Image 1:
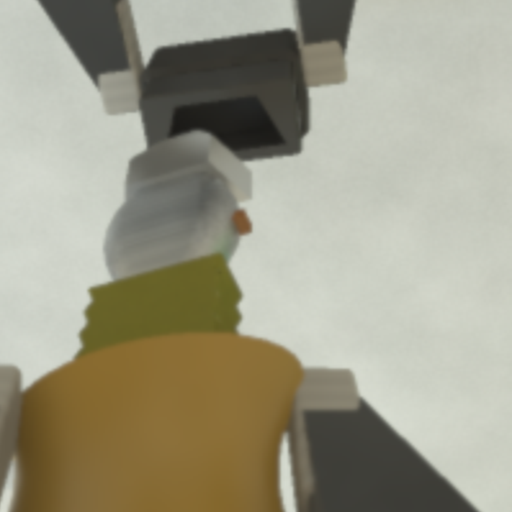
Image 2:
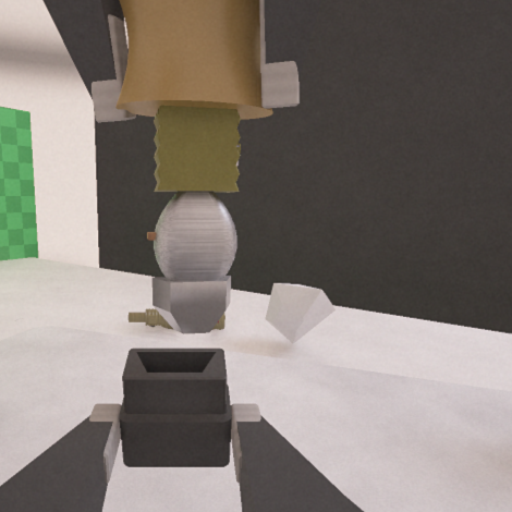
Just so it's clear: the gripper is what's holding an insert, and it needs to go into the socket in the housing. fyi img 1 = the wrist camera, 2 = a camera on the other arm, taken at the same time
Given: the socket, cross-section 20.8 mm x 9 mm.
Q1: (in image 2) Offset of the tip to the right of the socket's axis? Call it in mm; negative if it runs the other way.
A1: 4.9
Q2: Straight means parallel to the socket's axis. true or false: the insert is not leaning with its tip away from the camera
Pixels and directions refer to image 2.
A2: true
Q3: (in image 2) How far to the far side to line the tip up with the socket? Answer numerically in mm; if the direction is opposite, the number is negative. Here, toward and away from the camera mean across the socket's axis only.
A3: 1.0
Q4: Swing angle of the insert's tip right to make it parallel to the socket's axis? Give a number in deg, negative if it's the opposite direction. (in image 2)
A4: 0.7
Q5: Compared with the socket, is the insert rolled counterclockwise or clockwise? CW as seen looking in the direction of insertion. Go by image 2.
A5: counterclockwise
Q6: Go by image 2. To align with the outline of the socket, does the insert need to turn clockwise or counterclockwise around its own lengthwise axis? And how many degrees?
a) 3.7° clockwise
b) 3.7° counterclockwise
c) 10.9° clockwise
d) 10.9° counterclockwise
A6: c
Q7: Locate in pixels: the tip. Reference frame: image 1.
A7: (183, 146)
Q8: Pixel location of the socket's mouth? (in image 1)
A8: (220, 126)
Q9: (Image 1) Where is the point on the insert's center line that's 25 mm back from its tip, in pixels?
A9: (170, 251)
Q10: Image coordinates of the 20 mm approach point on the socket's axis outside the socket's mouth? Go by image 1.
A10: (209, 172)
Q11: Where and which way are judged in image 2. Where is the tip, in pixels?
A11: (195, 331)
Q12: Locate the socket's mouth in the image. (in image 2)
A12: (175, 361)
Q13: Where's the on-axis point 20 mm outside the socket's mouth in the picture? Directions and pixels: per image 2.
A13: (173, 289)
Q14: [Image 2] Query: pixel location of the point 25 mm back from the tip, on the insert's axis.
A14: (195, 226)
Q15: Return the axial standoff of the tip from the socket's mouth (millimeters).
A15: 9.4
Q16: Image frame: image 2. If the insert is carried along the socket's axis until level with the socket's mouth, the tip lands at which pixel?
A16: (195, 363)
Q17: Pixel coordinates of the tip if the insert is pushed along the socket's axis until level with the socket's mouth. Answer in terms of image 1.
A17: (189, 126)
